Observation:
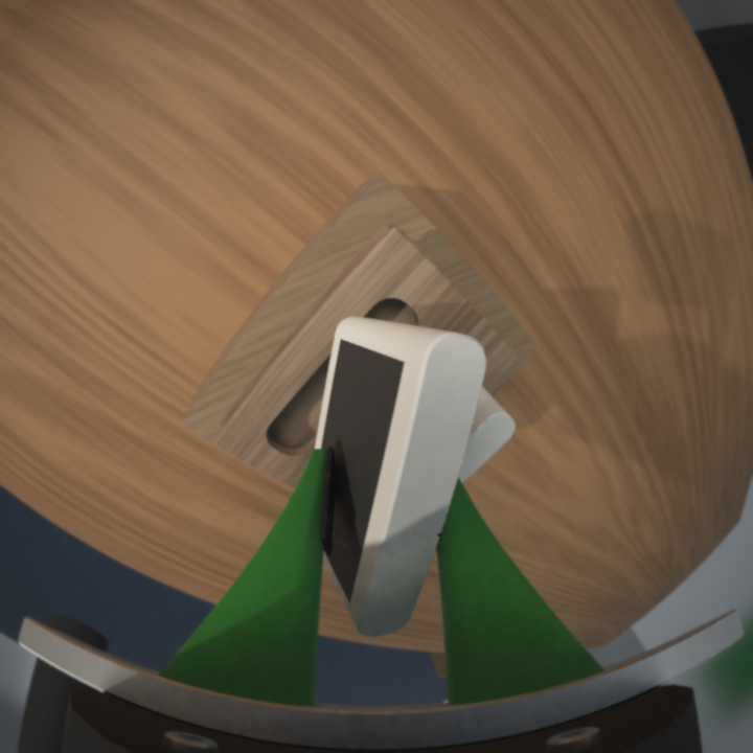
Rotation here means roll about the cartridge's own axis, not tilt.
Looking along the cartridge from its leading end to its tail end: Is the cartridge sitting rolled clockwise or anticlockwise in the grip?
anticlockwise
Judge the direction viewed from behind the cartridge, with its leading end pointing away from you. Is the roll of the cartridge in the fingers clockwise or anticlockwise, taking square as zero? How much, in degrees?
13 degrees clockwise
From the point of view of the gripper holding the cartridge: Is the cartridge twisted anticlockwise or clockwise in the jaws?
clockwise
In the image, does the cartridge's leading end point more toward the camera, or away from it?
away
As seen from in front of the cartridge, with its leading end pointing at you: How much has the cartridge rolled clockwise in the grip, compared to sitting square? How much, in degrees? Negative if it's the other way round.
-13
